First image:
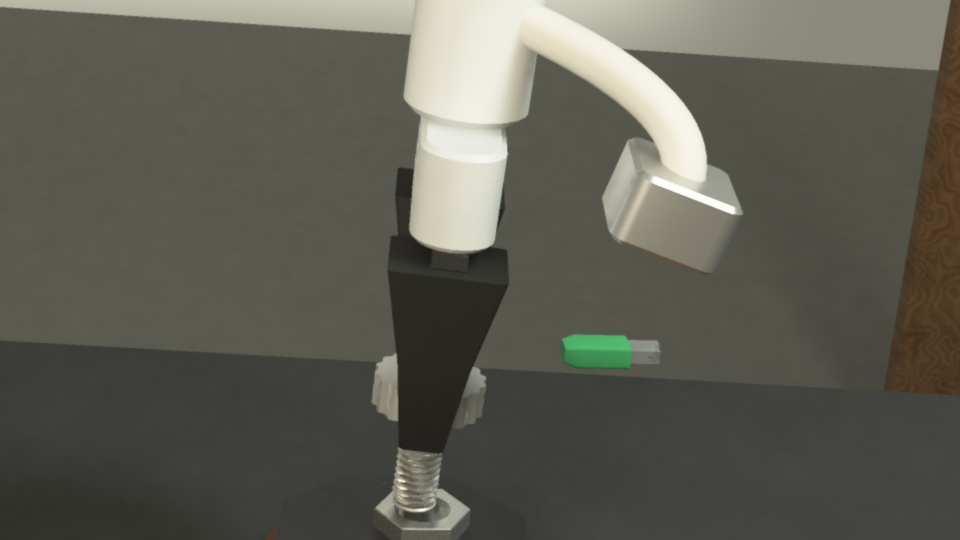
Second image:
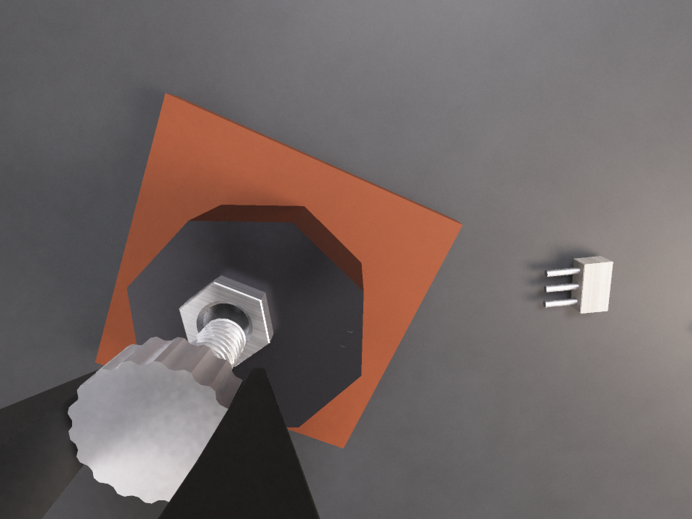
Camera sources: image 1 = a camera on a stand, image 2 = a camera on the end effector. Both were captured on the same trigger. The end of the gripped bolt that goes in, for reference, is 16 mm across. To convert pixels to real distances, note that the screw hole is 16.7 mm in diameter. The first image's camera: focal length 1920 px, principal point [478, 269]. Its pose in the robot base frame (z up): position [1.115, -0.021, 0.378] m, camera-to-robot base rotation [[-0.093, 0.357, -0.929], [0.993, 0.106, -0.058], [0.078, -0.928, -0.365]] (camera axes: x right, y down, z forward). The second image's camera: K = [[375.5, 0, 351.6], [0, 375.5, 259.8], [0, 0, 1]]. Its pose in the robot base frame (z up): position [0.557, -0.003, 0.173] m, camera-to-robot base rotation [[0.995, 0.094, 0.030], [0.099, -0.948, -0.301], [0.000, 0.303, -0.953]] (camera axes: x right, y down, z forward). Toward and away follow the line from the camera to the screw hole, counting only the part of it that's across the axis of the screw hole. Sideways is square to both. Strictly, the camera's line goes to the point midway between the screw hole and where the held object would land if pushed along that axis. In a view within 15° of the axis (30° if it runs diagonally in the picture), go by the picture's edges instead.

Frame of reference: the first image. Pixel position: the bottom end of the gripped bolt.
[413, 502]
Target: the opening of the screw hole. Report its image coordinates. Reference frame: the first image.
[422, 508]
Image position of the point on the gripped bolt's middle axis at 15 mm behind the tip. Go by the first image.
[418, 464]
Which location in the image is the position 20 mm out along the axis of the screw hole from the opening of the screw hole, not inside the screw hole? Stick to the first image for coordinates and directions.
[426, 457]
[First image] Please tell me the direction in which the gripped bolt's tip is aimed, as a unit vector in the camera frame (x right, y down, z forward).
[-0.13, 0.92, 0.36]
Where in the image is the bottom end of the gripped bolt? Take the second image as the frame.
[224, 338]
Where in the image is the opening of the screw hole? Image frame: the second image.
[224, 326]
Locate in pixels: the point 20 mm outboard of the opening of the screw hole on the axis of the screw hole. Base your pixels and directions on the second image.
[203, 357]
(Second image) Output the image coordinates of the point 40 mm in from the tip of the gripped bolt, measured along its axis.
[172, 409]
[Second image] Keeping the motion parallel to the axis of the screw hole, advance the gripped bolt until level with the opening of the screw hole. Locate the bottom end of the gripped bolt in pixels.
[226, 335]
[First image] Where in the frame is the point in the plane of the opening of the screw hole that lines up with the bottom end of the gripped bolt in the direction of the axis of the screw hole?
[412, 507]
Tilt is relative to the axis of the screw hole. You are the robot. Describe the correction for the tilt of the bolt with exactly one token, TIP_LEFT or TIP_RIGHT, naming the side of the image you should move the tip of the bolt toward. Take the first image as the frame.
TIP_RIGHT
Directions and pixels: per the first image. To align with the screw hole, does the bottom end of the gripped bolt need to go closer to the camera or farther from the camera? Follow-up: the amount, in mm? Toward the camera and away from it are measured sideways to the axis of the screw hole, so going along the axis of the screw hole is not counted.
Farther, 0.3 mm
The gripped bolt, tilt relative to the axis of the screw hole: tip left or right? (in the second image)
Right
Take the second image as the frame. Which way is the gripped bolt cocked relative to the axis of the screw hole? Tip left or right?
Right
